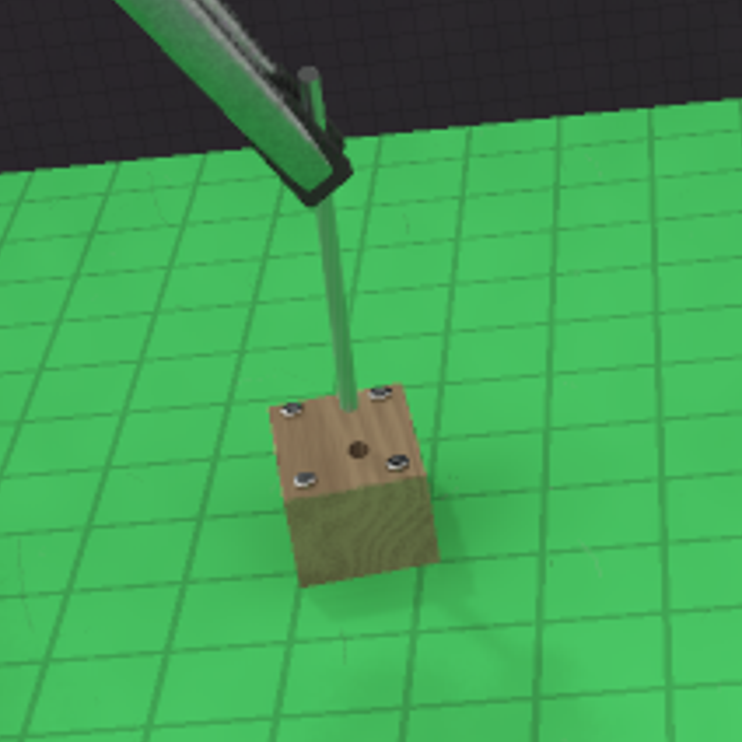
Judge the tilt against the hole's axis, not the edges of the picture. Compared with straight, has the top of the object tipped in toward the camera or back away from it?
It has tipped 4 degrees in toward the camera.
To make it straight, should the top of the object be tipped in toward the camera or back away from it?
It should be tipped 4 degrees back away from the camera.
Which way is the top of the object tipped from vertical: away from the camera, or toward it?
toward
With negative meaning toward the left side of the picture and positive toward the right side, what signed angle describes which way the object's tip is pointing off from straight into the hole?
-2°
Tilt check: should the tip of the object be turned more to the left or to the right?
right
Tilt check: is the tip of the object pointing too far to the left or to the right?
left
